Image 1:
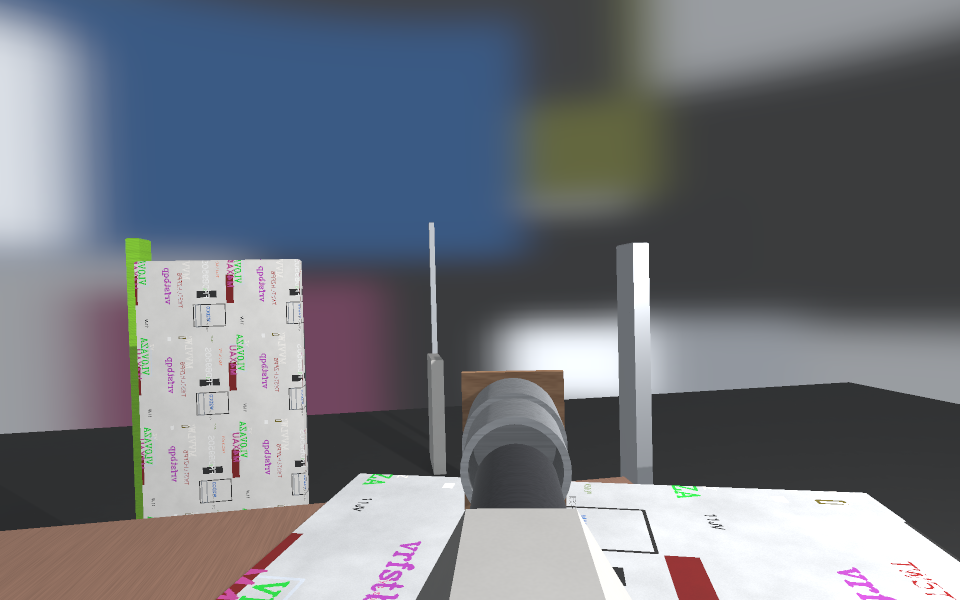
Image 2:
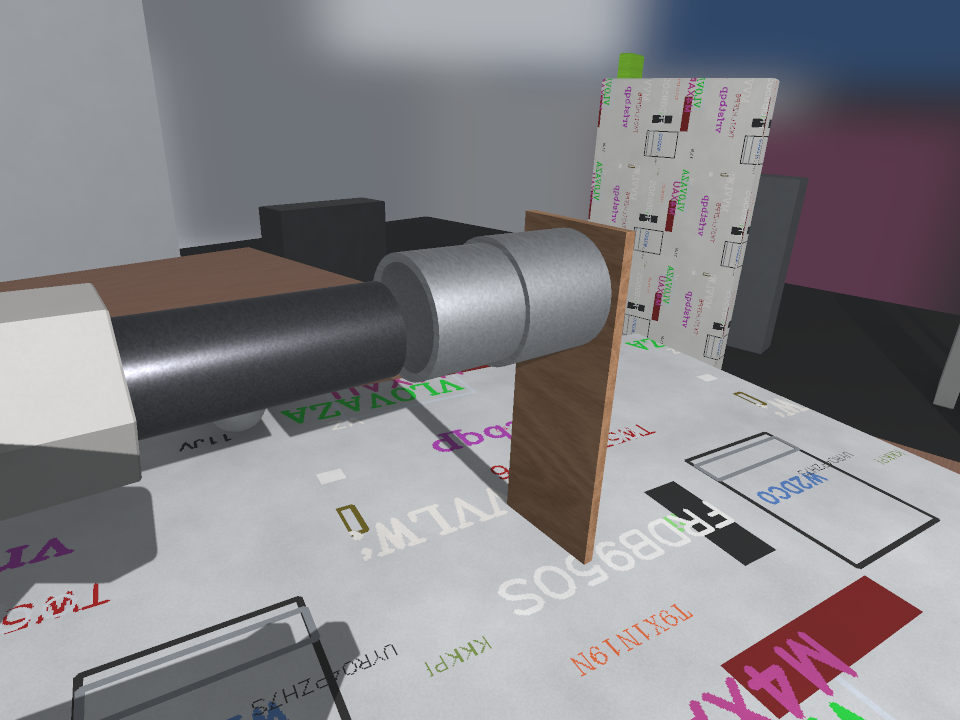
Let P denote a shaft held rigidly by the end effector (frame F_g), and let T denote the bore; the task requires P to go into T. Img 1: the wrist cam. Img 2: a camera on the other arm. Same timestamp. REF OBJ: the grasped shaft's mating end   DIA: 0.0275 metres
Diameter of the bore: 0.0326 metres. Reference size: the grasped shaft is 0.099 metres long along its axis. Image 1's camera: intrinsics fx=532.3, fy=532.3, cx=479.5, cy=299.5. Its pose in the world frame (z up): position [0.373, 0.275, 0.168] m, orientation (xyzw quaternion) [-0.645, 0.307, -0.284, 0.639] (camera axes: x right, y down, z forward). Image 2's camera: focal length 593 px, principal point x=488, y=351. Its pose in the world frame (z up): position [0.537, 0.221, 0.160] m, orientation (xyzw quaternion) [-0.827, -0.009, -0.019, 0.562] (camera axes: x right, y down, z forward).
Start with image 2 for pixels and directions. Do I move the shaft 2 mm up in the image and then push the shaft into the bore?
Yes. It's already straight, so go ahead.
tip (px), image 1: x=516, y=485
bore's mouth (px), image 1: x=515, y=472
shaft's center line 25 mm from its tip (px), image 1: x=518, y=518
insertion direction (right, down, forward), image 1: [0.05, -0.02, 1.00]
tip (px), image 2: x=381, y=329
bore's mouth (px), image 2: x=402, y=318
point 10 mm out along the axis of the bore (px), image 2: x=371, y=324
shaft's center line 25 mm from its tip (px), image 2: x=294, y=346
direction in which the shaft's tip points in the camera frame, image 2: [0.79, -0.19, 0.59]
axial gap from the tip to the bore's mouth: 7 mm
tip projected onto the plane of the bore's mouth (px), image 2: x=403, y=325
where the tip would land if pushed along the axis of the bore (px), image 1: x=516, y=477
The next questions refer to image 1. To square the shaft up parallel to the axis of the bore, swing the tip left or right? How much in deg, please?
0°
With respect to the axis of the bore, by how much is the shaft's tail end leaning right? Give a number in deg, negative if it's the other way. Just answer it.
0
